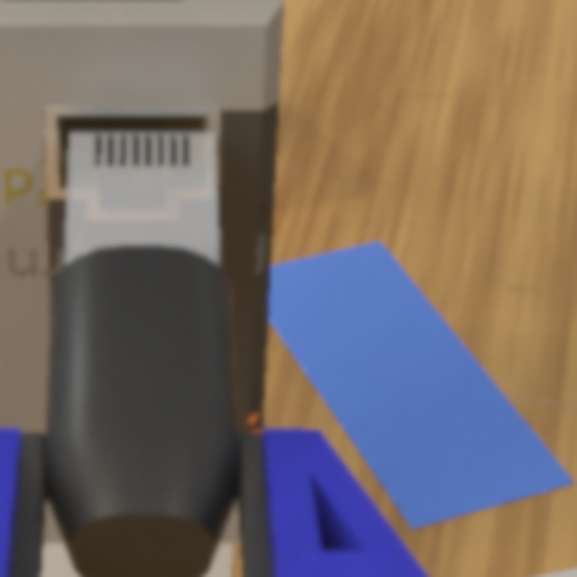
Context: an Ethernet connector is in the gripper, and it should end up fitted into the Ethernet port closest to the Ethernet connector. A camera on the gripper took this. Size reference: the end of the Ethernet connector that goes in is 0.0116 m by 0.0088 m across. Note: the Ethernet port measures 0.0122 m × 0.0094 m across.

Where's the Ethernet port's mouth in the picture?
(132, 152)

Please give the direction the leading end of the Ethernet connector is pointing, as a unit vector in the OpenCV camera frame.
[0.00, -0.73, 0.69]

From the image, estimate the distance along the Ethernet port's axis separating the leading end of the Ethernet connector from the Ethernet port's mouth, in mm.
1

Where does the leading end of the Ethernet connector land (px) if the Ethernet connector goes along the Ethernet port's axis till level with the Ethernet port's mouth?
(142, 152)

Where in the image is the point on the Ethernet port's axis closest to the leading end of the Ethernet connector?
(132, 160)

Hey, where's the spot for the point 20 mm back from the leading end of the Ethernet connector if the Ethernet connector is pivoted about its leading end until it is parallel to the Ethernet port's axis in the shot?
(142, 313)

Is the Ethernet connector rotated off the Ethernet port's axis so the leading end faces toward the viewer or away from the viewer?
toward
